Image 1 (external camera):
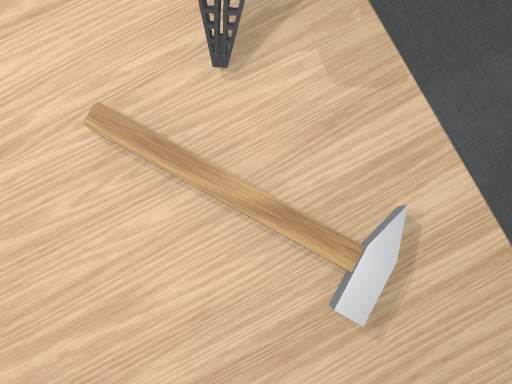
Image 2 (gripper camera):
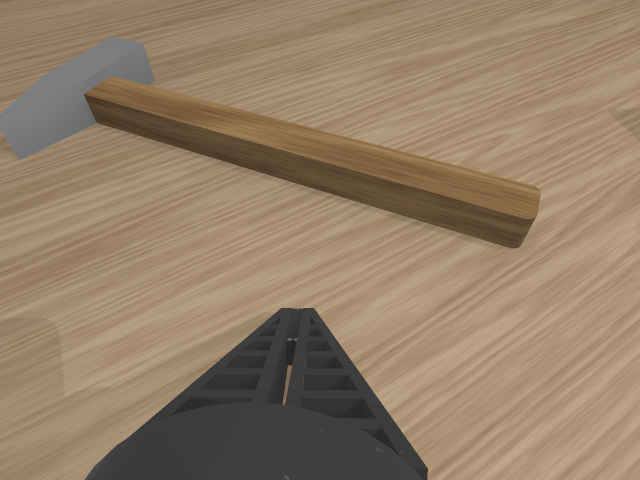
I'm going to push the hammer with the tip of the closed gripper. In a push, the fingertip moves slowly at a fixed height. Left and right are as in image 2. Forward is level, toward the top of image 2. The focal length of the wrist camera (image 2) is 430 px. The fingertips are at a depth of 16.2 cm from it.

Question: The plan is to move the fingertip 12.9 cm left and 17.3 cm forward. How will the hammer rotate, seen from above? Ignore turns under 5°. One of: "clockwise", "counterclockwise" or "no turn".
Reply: counterclockwise

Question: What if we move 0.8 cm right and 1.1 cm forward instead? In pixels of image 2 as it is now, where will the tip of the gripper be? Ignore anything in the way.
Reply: [318, 296]

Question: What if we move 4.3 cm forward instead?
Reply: [301, 234]

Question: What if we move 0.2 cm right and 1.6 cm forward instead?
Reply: [303, 285]
